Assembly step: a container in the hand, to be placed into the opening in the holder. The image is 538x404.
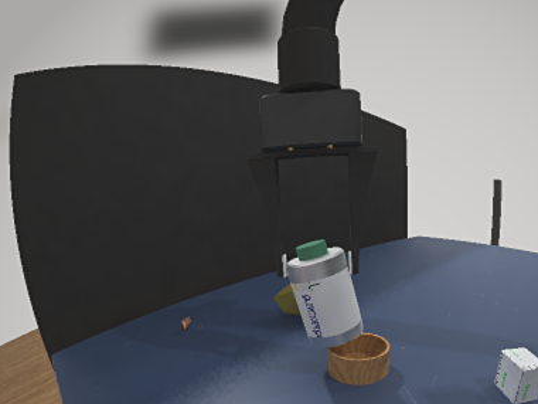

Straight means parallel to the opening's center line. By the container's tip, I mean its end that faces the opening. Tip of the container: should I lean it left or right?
Left.
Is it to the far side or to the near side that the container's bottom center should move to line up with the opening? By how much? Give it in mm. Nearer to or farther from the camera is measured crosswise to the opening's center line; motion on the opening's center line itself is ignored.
Unclear from this view: probably between 14.0 mm to the near side and 0.0 mm. I'd look again from closer, or from another side.
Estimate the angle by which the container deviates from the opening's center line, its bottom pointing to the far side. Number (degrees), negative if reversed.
+1
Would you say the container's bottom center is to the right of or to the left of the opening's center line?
left
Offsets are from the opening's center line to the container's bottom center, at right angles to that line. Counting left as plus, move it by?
-21.9 mm
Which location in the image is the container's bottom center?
(336, 334)
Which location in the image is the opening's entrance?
(358, 345)
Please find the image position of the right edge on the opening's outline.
(386, 344)
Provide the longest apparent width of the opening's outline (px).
57
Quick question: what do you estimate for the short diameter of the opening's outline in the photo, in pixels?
25
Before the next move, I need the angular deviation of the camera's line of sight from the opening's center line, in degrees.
64
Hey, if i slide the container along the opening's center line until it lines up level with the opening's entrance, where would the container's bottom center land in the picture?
(337, 342)
